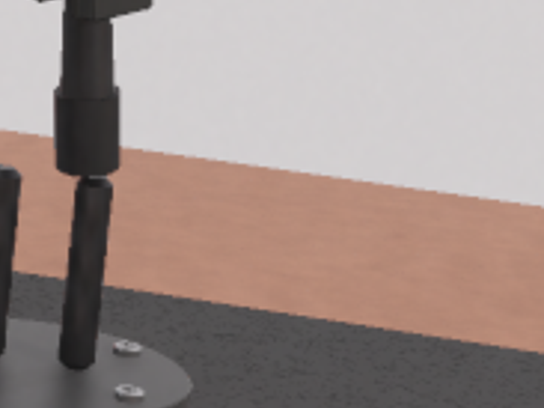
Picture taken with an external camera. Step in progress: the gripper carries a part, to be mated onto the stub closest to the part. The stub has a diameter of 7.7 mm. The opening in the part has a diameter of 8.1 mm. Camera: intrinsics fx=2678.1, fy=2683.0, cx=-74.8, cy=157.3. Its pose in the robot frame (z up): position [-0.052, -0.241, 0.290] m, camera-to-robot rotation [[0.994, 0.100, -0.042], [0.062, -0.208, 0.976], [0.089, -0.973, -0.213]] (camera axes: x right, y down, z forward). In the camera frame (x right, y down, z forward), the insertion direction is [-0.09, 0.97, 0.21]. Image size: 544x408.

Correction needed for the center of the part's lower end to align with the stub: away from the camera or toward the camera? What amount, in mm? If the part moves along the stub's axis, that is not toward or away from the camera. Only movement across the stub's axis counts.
Unclear from this view: probably between 9.0 mm toward and 4.0 mm away. A closer look or another angle would help.
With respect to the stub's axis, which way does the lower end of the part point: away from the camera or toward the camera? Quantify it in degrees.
9.2° away
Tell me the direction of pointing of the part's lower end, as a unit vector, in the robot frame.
[0.10, 0.16, -0.98]
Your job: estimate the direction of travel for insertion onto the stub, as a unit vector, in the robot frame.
[0.00, 0.00, -1.00]
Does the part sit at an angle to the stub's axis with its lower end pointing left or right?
Right
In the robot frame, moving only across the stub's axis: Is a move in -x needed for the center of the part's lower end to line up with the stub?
No
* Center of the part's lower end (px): (87, 166)
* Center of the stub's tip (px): (95, 176)
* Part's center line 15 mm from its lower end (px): (87, 95)
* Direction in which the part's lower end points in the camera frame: [0.02, 0.93, 0.36]
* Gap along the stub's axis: 2.0 mm
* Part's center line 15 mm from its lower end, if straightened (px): (94, 93)
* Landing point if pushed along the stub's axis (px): (86, 176)
